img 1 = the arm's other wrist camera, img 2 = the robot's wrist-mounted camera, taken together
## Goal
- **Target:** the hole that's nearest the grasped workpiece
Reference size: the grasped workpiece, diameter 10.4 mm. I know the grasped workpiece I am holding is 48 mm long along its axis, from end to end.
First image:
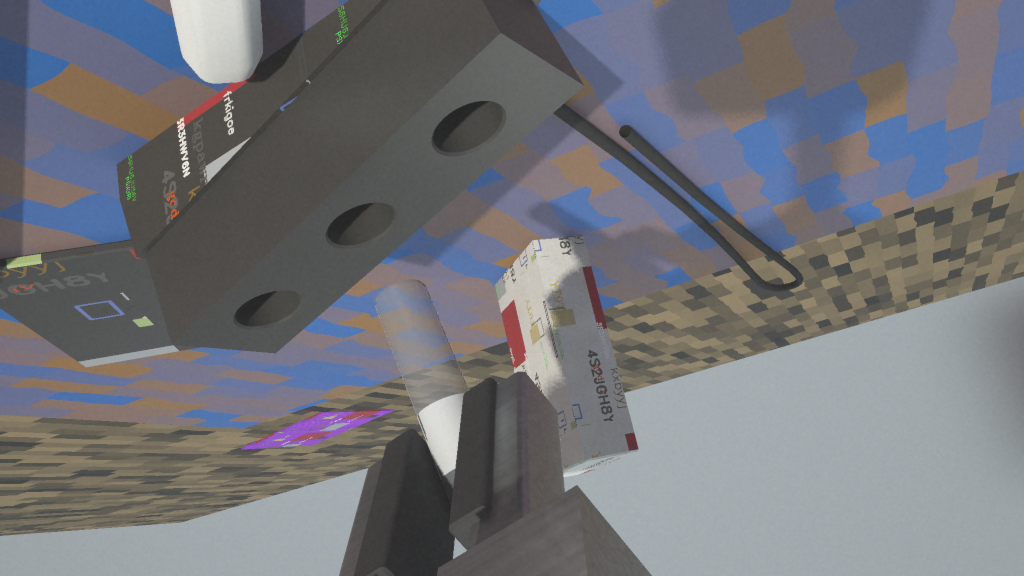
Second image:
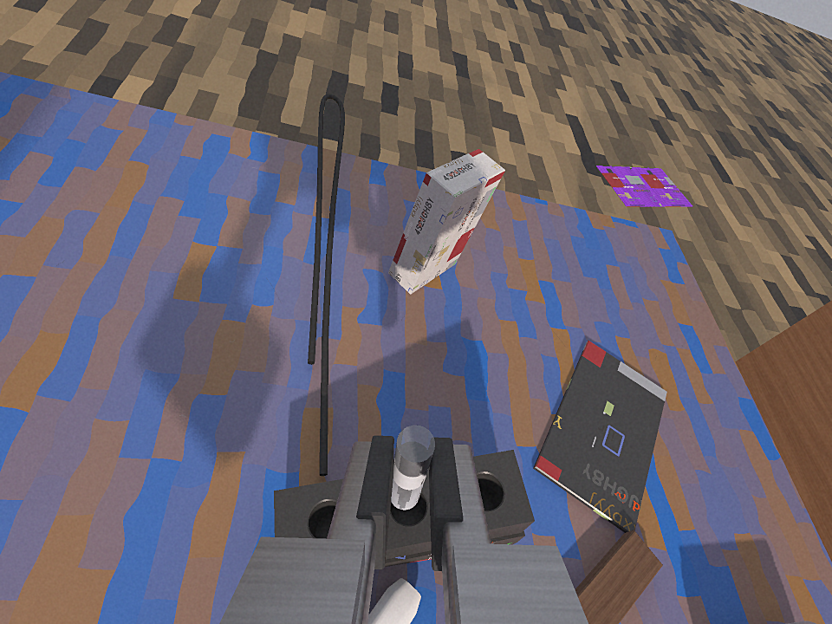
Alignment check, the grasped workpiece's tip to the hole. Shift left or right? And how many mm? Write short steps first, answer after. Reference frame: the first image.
Leading end at (399,292), hole at (362,226)
Gap along the axis ≈ 17.5 mm
Pushed straight in, it lands at (368,220)
Its miss has a component of 8.0 px right
Scale that way ≈ 5.08 px/mm
Offset = 8.0 / 5.08 = 1.6 mm
So: left, 1.6 mm
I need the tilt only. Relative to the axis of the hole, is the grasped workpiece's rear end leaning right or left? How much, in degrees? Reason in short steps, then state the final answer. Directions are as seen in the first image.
Leading end at (399,292)
30 mm back along its center line: (456,436)
If it were straight, that would be at (459,432)
The difference has a component of 4.2 px left
At about 5.71 px/mm, that's 4.2 / 5.71 = 0.7 mm
Its rear end leans asin(0.7 / 30) = 1° that way, so its leading end points right
So: left, 1°
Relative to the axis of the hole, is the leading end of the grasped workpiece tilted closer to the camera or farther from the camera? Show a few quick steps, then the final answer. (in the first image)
If it were straight, the grasped workpiece would be seen about 63° from end-on
It's seen about 66° from end-on
Its rear end leans 66 - 63 = 3° farther from the camera, so its leading end points closer to the camera
So: closer
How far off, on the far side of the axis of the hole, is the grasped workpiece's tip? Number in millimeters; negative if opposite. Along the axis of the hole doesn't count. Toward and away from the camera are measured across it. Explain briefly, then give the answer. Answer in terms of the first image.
The first image: leading end at (399,292), hole at (362,226)
The second image: leading end at (404,495), hole at (408,505)
Let g be the gap along the axis, d the offset away from the first image's camera, and s the offset to the right in the first image
s ≈ 1.6 mm
In the first image it looks 14.2 mm out along the axis: 0.85 g + 0.52 d = 14.2
In the second image it looks 3.1 mm out along the axis: 0.22 g + 0.93 d + 0.28 s = 3.1
Solving: g = 17.5 mm, d = -1.3 mm
So: -1.3
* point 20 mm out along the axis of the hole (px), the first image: (397,309)
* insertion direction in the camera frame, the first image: [-0.41, -0.82, 0.41]
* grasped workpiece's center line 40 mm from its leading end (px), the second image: (413,454)
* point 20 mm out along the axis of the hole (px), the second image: (410,491)
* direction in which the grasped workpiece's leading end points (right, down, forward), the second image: [-0.09, 0.59, 0.80]
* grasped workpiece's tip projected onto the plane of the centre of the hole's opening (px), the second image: (403,506)
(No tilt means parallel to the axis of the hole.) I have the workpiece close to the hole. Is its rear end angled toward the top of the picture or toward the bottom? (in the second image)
Top
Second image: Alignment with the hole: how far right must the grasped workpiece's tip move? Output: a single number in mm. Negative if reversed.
2.0
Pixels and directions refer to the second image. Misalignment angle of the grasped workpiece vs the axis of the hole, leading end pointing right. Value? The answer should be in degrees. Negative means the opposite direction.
-2
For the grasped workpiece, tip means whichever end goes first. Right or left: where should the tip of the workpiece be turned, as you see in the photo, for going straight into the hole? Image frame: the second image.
right
